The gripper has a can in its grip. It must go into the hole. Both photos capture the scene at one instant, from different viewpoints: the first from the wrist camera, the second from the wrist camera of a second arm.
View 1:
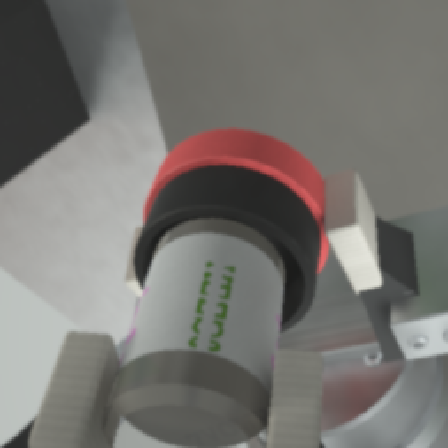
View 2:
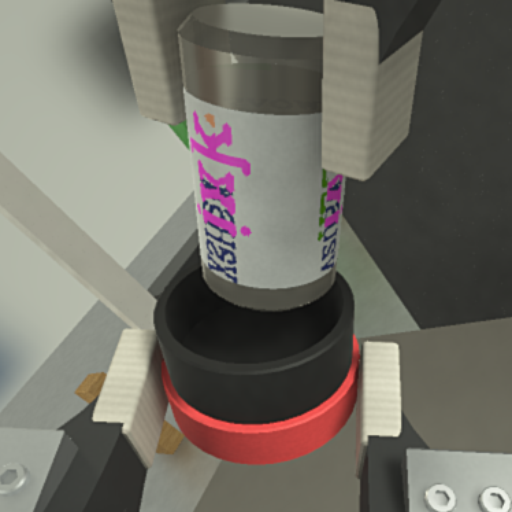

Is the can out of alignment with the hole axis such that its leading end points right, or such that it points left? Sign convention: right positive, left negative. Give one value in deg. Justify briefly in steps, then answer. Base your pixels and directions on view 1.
Leading end at [220, 265]
30 mm back along its center line: [196, 383]
If it were straight, that would be at [186, 389]
The difference has a component of 8.2 px right
At about 6.22 px/mm, that's 8.2 / 6.22 = 1.3 mm
Its rear end leans asin(1.3 / 30) = 2° that way, so its leading end points left
Answer: -2

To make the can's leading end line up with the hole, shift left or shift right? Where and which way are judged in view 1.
right

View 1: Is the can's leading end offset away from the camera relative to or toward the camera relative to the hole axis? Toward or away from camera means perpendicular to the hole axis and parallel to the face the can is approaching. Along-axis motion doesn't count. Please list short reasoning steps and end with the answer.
View 1: leading end at [220, 265], hole at [224, 281]
View 2: leading end at [270, 277], hole at [255, 300]
Let g be the gap along the axis, d the offset away from view 1's camera, and s the offset to the right in view 1
s ≈ -1.4 mm
In view 1 it looks -2.8 mm out along the axis: 0.71 g + 0.7 d + 0.01 s = -2.8
In view 2 it looks 4.2 mm out along the axis: 0.79 g - 0.4 d - 0.47 s = 4.2
Solving: g = 1.6 mm, d = -5.6 mm
Answer: toward

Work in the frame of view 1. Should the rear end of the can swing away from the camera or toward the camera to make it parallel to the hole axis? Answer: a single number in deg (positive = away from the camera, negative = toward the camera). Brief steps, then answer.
Leading end at [220, 265]
30 mm back along its center line: [196, 383]
If it were straight, that would be at [186, 389]
The difference has a component of 7.2 px toward the camera
At about 3.56 px/mm, that's 7.2 / 3.56 = 2.0 mm
Its rear end leans asin(2.0 / 30) = 4° that way, so its leading end points away from the camera
Answer: +4
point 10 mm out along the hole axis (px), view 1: [214, 317]
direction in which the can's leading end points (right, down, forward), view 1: [0.04, -0.72, 0.70]
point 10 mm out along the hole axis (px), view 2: [250, 255]
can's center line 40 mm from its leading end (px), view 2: [270, 40]
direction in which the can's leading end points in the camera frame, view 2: [-0.09, 0.74, 0.66]
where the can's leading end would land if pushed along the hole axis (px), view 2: [270, 284]
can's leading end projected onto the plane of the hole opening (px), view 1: [222, 260]
